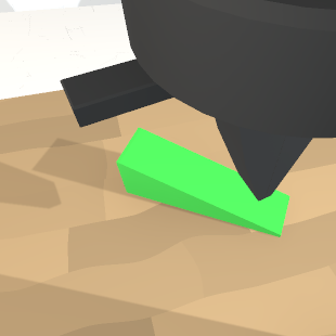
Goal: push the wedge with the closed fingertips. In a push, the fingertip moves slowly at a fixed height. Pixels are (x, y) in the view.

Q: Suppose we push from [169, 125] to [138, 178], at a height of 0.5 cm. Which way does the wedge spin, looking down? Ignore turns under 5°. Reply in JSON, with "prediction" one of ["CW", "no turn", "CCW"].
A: {"prediction": "CCW"}
